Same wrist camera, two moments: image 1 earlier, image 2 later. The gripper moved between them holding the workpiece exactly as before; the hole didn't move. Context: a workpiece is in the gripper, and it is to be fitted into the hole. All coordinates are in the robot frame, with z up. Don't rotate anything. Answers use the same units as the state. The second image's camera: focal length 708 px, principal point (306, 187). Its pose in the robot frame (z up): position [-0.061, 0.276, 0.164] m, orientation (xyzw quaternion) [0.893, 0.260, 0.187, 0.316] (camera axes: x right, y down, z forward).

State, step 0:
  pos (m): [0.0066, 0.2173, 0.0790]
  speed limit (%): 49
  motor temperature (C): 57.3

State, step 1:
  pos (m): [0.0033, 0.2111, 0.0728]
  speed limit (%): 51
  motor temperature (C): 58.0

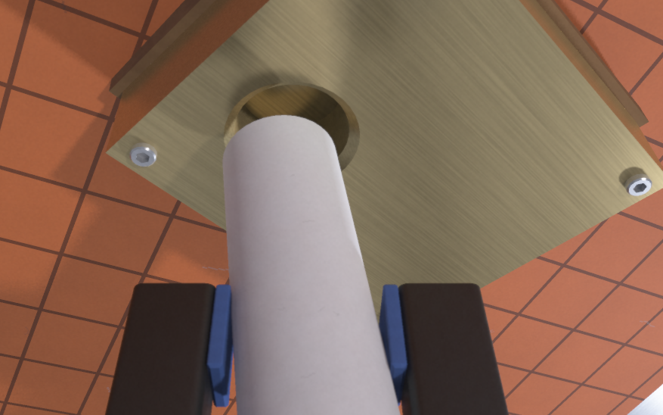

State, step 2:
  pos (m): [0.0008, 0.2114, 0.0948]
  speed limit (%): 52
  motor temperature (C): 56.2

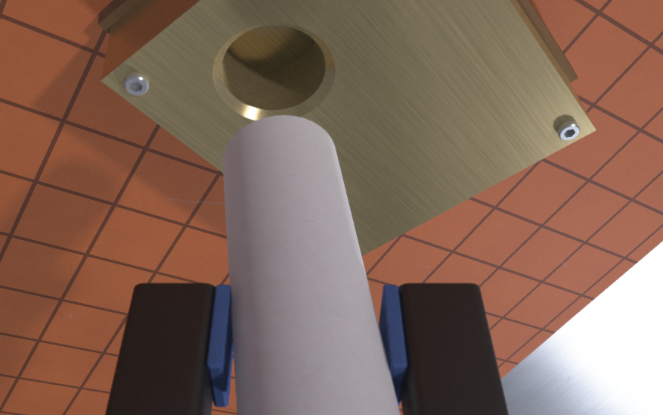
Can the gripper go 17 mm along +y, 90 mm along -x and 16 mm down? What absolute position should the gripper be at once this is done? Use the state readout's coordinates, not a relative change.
[-0.0892, 0.2284, 0.0788]
